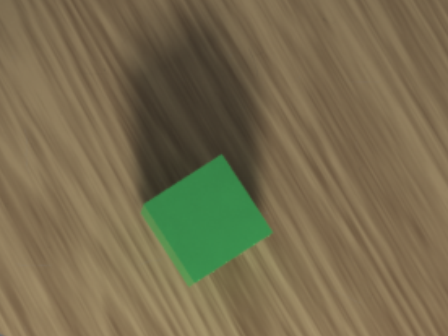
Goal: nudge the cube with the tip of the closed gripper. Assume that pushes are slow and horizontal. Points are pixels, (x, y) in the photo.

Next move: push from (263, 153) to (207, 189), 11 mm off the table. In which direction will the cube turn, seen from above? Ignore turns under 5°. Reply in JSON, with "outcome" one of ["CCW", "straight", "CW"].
{"outcome": "CCW"}

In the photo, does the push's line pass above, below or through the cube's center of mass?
Above it

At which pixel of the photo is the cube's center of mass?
(204, 222)

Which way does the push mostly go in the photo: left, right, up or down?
left
